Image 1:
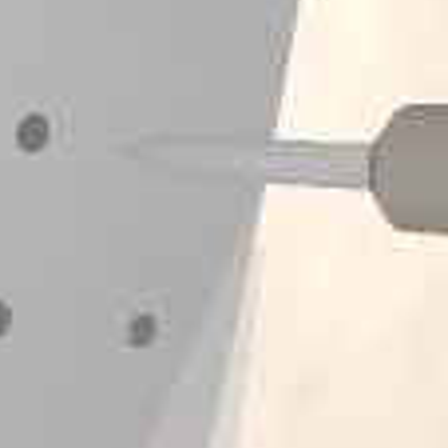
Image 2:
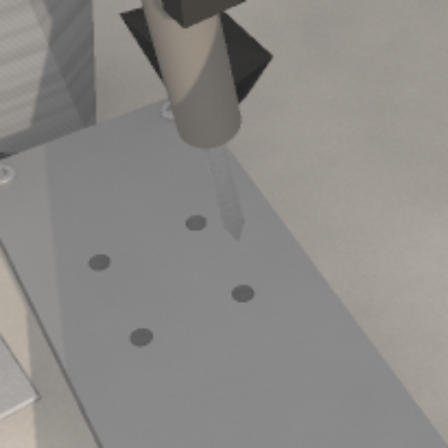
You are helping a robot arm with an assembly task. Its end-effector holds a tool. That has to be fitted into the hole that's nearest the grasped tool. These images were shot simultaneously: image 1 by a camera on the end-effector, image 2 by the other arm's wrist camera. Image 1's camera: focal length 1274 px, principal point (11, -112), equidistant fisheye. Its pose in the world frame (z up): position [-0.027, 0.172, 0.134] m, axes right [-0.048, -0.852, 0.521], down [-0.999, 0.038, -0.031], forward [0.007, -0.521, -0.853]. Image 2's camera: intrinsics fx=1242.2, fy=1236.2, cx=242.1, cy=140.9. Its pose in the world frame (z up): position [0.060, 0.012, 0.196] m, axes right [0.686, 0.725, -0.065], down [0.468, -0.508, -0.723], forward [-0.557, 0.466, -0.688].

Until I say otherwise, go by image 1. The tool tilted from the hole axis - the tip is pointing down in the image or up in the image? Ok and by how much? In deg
6° down
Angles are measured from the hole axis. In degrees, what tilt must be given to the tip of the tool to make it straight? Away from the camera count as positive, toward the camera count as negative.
+7°
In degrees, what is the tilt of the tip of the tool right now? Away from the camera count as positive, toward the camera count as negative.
-7°
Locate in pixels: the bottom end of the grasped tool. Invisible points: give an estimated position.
(115, 151)
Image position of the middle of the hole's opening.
(33, 133)
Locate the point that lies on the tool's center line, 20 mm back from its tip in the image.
(281, 162)
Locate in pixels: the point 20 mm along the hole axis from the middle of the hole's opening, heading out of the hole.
(149, 161)
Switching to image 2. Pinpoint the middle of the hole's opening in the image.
(242, 293)
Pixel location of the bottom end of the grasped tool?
(238, 239)
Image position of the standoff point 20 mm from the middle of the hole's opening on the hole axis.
(235, 218)
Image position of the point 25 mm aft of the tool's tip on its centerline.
(216, 153)
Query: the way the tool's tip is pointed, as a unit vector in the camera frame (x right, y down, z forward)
[0.13, 0.61, 0.78]
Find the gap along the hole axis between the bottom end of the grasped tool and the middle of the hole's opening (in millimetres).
14.7
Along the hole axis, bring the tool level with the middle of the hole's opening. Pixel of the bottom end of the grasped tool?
(243, 294)
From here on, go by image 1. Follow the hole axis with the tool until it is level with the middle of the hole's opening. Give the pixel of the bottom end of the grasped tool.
(32, 132)
